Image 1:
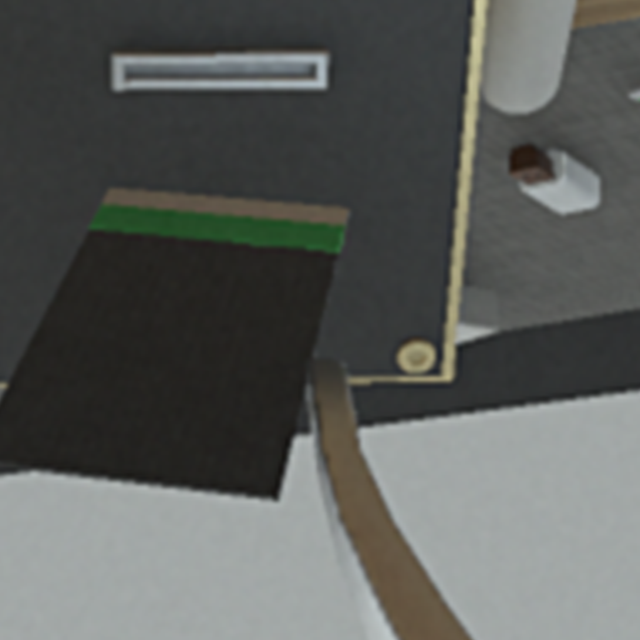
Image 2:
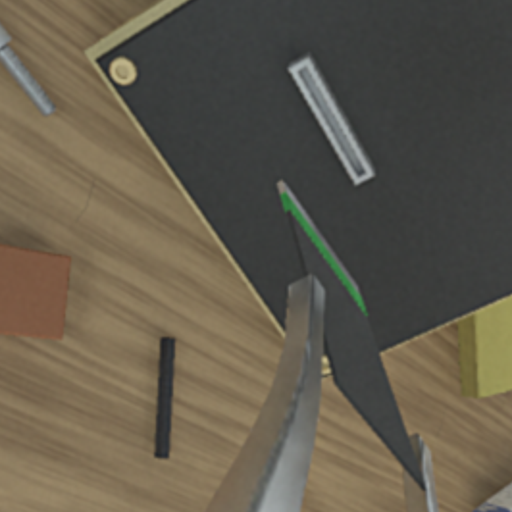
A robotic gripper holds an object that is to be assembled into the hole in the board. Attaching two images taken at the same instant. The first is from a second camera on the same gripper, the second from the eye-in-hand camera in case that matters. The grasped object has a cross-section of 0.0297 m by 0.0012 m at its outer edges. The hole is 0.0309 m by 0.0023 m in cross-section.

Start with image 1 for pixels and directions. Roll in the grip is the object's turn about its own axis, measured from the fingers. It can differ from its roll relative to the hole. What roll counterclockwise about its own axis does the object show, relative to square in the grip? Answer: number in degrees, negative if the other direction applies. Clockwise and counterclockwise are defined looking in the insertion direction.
1
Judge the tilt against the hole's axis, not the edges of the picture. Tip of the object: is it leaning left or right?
Right.
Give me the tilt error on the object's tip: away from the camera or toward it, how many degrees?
Toward the camera, 6°
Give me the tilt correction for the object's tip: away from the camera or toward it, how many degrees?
Away from the camera, 6°
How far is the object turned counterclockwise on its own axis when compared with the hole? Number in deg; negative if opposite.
0
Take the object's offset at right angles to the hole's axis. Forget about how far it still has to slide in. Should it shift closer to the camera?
No
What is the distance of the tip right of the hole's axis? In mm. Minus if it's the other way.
-1.8
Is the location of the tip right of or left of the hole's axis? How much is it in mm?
Left, 1.8 mm
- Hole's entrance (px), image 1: (220, 72)
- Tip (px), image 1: (227, 202)
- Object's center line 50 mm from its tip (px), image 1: (132, 448)
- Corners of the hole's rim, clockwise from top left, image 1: (124, 65), (316, 64), (316, 78), (124, 79)
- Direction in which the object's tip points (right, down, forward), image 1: [0.20, -0.56, 0.80]
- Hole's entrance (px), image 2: (332, 124)
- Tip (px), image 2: (319, 237)
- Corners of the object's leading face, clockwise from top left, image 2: (277, 183), (282, 180), (356, 285), (352, 288)
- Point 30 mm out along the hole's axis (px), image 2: (326, 167)
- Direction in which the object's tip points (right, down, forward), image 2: [-0.20, -0.66, 0.73]
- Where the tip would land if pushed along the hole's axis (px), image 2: (333, 132)
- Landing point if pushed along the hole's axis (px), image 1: (208, 66)
